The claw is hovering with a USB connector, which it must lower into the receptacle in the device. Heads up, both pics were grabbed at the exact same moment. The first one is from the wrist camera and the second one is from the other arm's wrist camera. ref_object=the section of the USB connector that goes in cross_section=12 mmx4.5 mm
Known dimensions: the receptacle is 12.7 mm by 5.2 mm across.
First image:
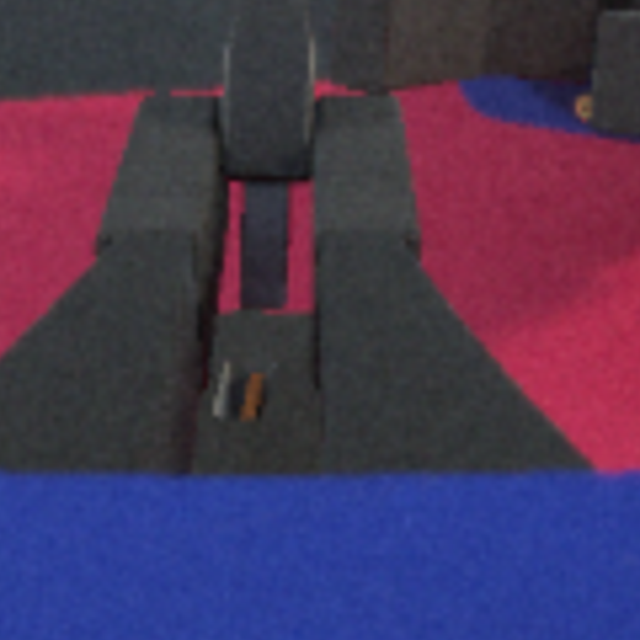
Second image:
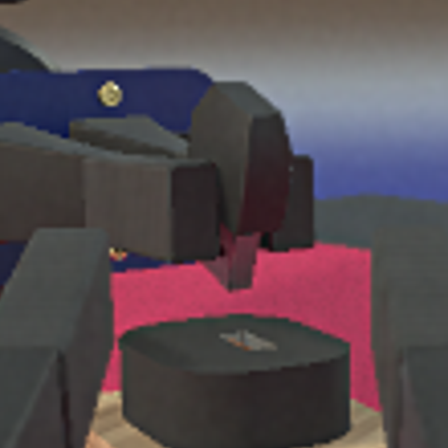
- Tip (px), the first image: (263, 304)
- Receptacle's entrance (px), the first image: (243, 387)
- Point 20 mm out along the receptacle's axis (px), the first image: (239, 208)
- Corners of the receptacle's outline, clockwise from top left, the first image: (226, 358), (274, 360), (262, 418), (211, 417)
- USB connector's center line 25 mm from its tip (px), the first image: (272, 50)
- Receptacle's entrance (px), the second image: (247, 340)
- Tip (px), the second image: (223, 272)
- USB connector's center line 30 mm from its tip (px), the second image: (246, 102)
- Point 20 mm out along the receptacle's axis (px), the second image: (244, 219)
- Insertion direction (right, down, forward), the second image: [0.02, 0.98, 0.19]
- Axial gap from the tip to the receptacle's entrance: 0.0111 m
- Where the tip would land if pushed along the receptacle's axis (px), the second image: (224, 339)
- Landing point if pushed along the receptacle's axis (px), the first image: (265, 403)

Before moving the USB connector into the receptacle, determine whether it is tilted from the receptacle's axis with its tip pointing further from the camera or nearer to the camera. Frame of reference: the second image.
Further

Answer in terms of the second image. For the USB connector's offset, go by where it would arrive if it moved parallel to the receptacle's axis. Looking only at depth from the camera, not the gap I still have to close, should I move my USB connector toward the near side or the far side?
Toward the near side.

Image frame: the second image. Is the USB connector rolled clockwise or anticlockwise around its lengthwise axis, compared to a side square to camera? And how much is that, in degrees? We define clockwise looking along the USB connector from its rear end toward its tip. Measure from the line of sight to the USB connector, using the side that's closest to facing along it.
Anticlockwise, 31°

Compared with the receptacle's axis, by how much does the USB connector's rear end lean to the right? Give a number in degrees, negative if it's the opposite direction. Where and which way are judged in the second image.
8

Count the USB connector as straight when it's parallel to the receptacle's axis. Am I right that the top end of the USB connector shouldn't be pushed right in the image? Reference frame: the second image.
Yes

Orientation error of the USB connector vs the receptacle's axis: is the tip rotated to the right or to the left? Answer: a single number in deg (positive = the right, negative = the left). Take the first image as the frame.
-3

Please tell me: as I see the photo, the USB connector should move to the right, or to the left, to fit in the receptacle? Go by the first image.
To the left

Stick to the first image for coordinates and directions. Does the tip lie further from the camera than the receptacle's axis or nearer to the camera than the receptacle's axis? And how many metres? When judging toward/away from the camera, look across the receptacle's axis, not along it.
Nearer, 0.0034 m

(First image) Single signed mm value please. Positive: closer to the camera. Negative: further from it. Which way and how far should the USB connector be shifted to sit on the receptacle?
-3.4

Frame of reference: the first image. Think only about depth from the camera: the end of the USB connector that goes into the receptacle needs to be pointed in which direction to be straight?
Away from the camera
